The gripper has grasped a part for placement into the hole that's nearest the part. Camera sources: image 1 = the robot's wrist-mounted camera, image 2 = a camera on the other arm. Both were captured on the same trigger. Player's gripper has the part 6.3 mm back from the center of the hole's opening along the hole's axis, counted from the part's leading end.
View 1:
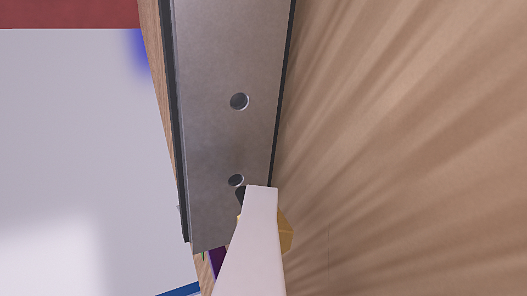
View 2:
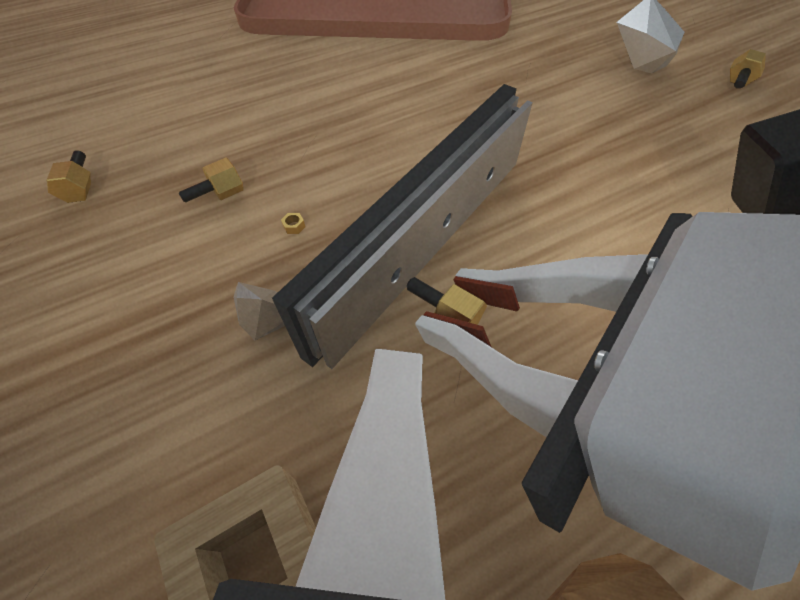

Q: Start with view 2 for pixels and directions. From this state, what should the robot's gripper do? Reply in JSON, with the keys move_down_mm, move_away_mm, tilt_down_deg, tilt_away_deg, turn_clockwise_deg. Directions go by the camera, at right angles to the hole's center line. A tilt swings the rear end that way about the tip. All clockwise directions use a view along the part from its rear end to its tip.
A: {"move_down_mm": 0.2, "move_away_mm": -0.1, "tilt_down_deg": 0, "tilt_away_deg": 0, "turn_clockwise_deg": 0}
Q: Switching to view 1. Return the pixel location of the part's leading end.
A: (241, 189)
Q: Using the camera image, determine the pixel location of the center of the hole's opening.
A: (235, 180)
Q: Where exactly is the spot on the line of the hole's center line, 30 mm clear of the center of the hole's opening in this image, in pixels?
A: (265, 235)
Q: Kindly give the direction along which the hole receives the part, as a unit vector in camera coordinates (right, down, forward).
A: [-0.41, -0.54, 0.73]
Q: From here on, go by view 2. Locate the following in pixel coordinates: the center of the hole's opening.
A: (396, 275)
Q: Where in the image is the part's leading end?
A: (409, 282)
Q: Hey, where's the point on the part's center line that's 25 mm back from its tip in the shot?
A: (465, 315)
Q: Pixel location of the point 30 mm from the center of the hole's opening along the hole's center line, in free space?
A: (461, 314)
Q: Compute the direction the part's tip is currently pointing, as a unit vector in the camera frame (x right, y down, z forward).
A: [-0.80, -0.50, 0.34]
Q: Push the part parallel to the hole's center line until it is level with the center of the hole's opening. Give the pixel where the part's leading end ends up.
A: (396, 275)
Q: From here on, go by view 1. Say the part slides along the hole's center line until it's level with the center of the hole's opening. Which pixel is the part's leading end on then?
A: (235, 180)
